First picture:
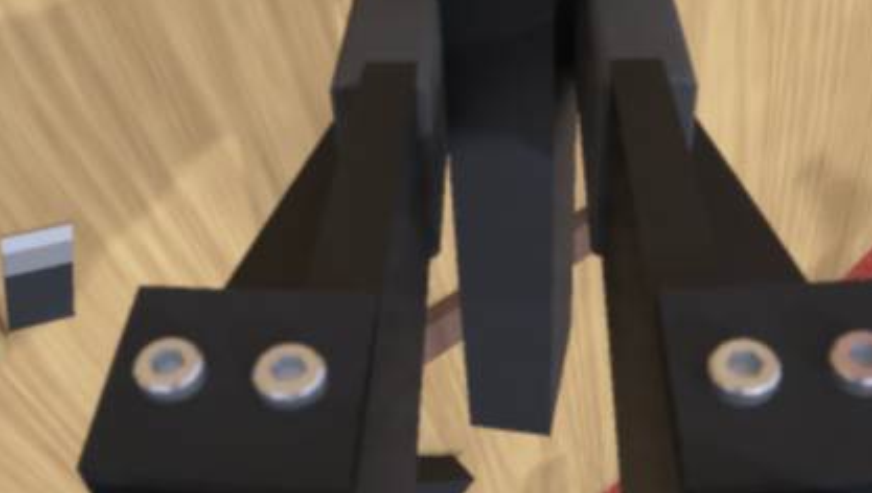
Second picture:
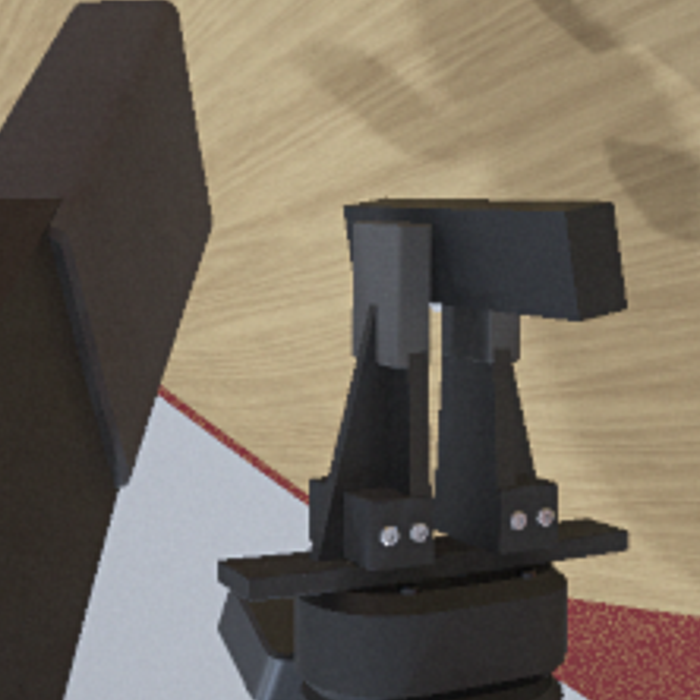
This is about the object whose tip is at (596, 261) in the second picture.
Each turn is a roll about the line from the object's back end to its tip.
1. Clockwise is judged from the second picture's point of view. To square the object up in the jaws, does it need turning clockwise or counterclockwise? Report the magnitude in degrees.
11° clockwise
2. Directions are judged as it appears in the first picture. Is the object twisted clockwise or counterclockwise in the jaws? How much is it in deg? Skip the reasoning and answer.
11° clockwise
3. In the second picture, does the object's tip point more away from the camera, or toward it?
Toward
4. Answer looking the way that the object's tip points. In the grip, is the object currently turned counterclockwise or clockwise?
Clockwise
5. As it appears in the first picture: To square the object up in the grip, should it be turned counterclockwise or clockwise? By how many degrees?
11° counterclockwise
